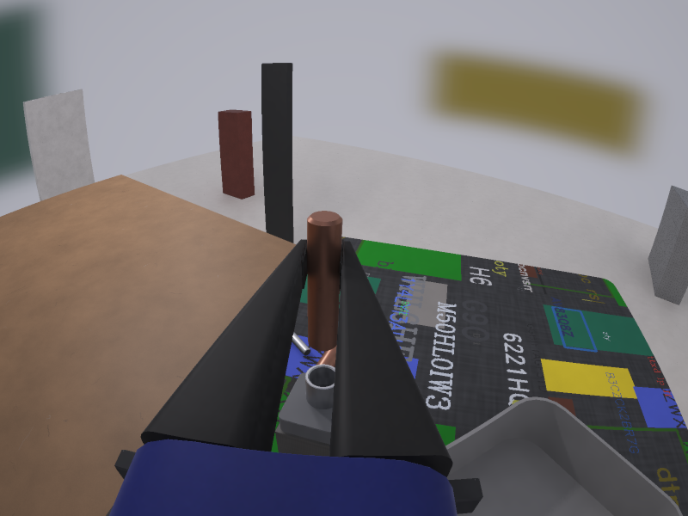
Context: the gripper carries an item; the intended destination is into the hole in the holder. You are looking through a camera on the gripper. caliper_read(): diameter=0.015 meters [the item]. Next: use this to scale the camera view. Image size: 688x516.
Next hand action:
It's lined up and straight, so guide it straight in.
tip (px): (322, 343)
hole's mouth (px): (322, 376)
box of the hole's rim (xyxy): [309, 366, 336, 386]
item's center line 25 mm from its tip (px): (323, 303)
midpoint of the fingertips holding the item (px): (325, 251)
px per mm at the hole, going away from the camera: 1.3
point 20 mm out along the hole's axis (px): (323, 349)
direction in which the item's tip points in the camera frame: [-0.04, 0.88, 0.47]
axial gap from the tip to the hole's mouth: 24.0 mm
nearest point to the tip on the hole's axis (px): (323, 343)
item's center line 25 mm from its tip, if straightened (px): (322, 303)
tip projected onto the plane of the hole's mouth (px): (322, 375)
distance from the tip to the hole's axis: 0.2 mm
